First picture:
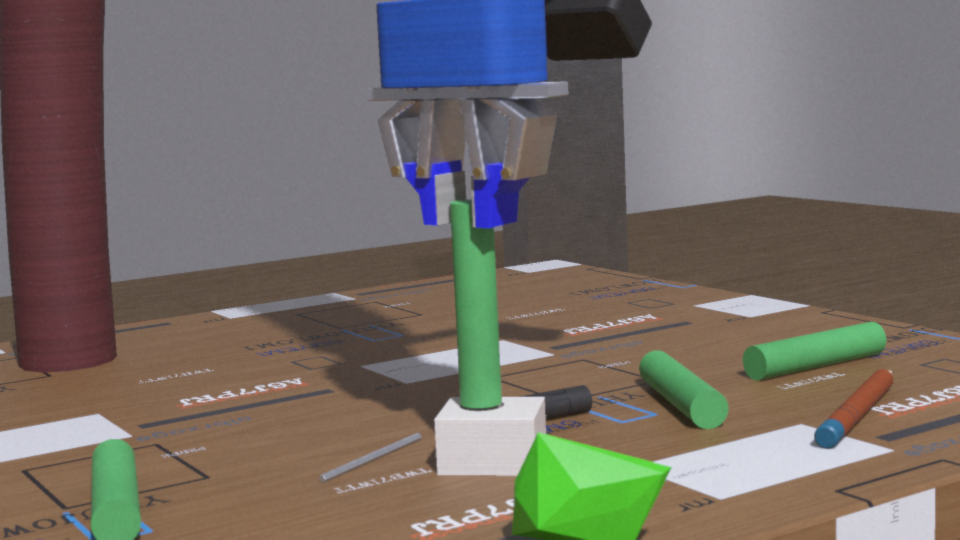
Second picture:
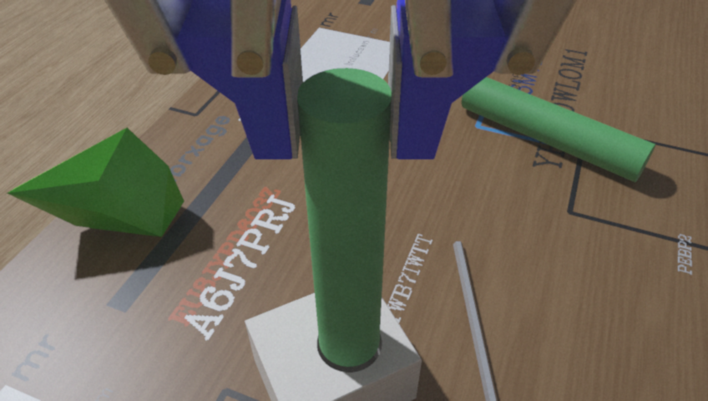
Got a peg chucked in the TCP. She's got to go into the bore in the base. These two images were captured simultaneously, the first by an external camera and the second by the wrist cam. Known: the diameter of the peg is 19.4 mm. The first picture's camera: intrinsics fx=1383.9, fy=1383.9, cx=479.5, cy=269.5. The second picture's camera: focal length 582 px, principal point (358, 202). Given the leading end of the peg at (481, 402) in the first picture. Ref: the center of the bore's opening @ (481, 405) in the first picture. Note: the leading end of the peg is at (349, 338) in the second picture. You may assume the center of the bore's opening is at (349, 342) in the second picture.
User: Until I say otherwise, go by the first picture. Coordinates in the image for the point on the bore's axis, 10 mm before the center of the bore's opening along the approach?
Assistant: (480, 384)
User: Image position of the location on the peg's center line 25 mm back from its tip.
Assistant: (478, 349)
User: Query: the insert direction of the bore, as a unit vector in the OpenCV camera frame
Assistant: [0.05, 0.99, 0.16]
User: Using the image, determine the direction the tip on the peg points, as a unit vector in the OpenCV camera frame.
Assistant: [0.05, 0.99, 0.16]
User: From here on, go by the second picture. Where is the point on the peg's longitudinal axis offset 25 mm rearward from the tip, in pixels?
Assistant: (348, 292)
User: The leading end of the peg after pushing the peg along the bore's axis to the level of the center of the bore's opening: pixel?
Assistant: (349, 341)
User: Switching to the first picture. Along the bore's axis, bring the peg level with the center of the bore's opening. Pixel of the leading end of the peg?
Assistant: (481, 405)
